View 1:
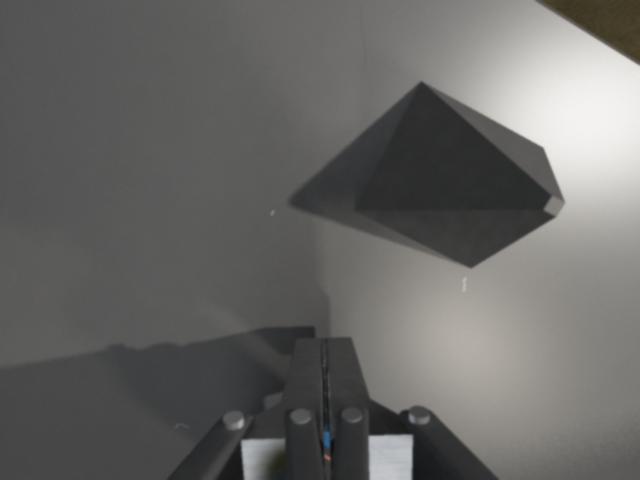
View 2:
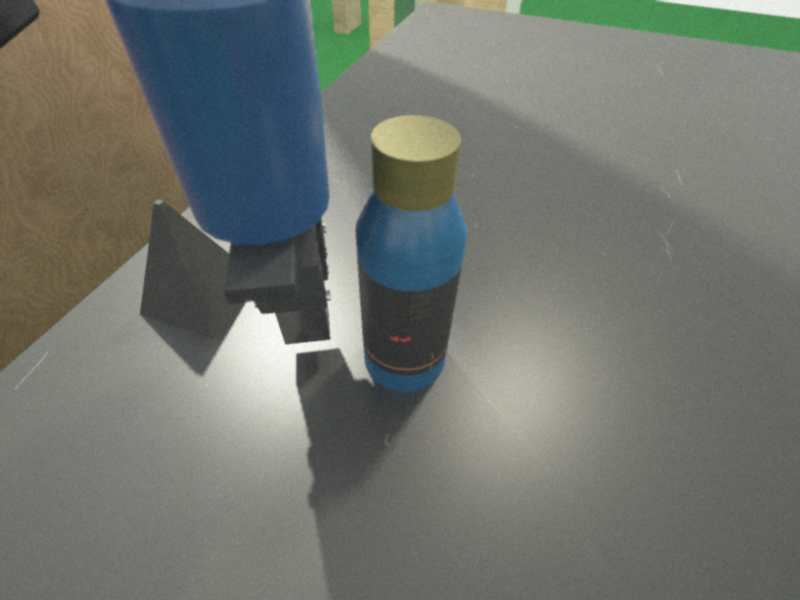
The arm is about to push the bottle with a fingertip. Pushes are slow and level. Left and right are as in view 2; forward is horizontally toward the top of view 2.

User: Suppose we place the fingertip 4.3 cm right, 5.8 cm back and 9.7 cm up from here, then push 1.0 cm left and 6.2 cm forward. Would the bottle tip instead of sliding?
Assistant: Yes
